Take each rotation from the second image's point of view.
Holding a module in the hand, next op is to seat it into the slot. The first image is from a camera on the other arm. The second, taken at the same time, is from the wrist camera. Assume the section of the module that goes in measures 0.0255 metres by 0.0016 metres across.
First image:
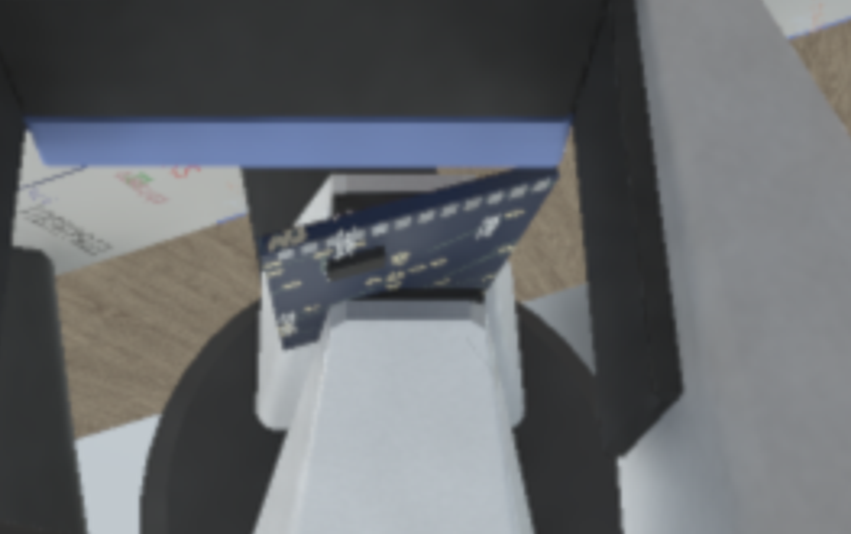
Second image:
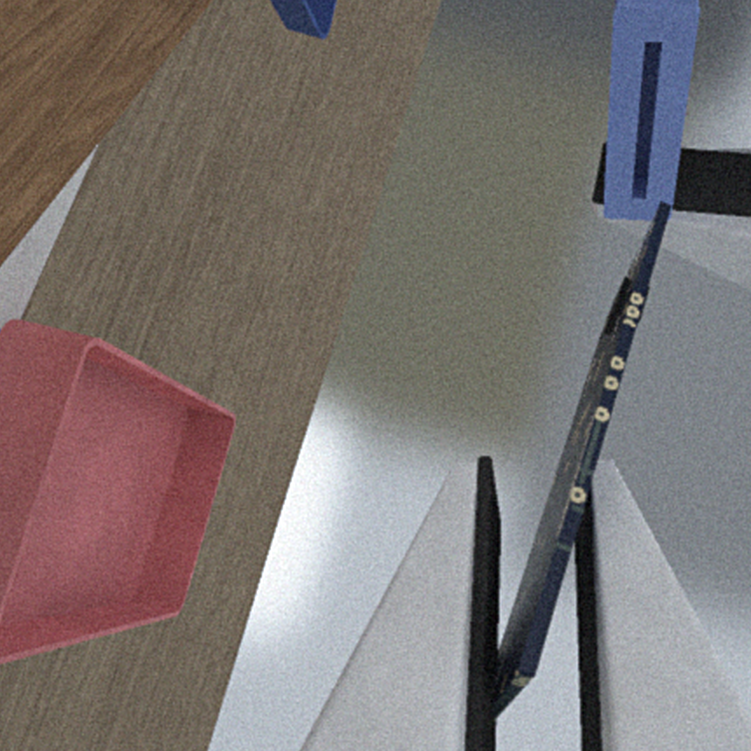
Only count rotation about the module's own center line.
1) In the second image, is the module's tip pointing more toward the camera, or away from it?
away

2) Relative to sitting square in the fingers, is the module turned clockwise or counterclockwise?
clockwise
